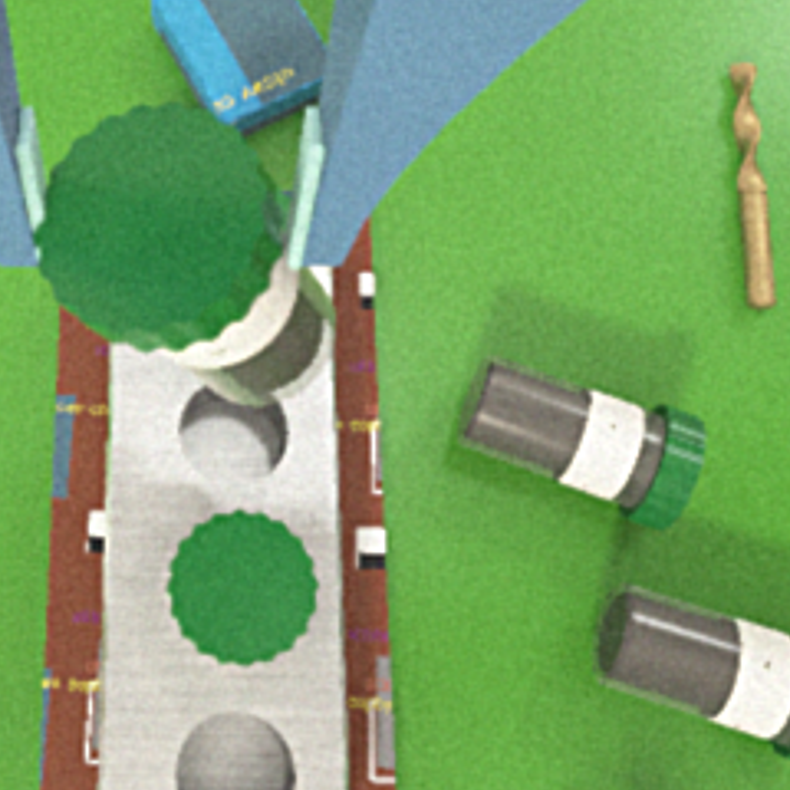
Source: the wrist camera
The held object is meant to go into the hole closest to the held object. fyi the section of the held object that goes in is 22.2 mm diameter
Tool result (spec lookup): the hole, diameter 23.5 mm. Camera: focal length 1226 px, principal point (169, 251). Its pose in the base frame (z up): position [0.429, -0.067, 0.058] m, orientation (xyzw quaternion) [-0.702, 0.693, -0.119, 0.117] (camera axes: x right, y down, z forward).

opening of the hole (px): (233, 431)
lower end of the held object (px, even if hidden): (263, 332)
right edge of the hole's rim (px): (288, 431)
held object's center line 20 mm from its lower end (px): (222, 291)
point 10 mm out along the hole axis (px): (236, 421)
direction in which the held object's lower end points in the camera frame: [0.34, 0.33, 0.88]
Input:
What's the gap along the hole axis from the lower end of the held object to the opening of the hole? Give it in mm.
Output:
Can't tell exactly from nearly end-on: probably 72 to 99 mm. A side view would settle it.
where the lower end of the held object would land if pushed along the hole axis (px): (232, 440)
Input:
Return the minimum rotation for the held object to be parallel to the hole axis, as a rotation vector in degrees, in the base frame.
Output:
[20, -1, 0]
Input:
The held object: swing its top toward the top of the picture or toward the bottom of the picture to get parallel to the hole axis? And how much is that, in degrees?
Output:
down, 1°
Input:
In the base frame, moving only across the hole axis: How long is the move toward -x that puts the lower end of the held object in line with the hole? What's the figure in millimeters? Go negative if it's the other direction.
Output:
-2
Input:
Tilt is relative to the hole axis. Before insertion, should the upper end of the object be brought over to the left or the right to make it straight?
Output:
right
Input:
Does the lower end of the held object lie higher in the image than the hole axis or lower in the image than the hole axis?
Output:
lower
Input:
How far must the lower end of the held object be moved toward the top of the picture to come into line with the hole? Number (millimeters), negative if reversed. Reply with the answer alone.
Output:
2
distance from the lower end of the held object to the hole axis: 2 mm
